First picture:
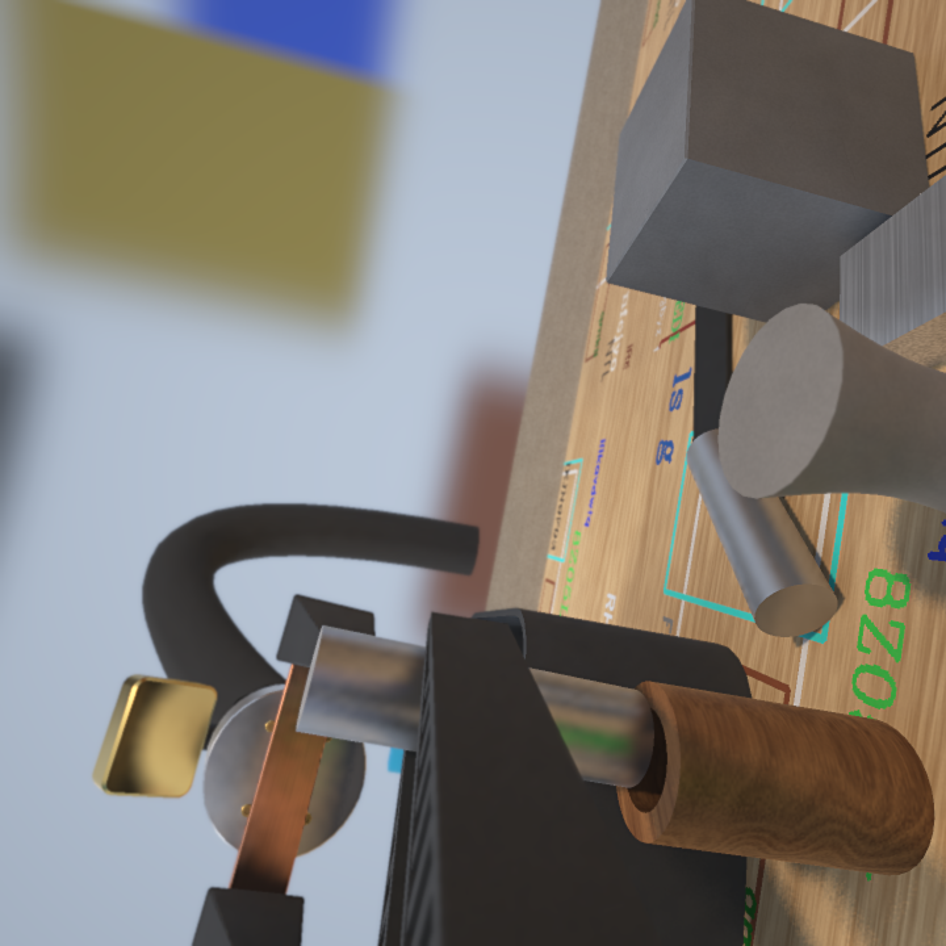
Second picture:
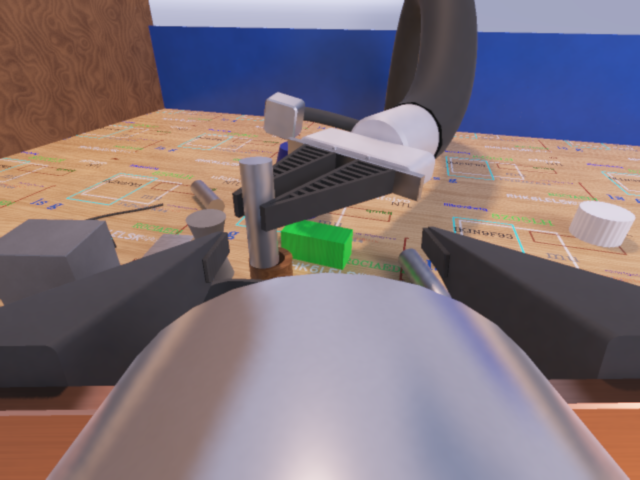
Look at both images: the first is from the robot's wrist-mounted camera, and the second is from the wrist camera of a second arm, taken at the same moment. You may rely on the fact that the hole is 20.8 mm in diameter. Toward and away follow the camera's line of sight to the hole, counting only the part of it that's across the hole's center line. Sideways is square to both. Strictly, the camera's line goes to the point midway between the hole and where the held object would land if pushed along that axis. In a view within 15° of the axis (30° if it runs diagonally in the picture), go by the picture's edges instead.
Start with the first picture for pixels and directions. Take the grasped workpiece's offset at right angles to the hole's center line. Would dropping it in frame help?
Yes
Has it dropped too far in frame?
No
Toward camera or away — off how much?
5.5 mm away from the camera.
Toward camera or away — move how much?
5.5 mm toward the camera.
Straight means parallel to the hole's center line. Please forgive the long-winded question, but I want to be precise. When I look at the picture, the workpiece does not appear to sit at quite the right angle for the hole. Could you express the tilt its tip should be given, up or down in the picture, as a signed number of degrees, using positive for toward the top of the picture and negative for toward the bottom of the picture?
+2°
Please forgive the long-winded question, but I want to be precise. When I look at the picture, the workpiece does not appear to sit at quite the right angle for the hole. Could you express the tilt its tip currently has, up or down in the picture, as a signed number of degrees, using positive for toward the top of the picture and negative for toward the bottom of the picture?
-2°
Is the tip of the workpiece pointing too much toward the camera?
No
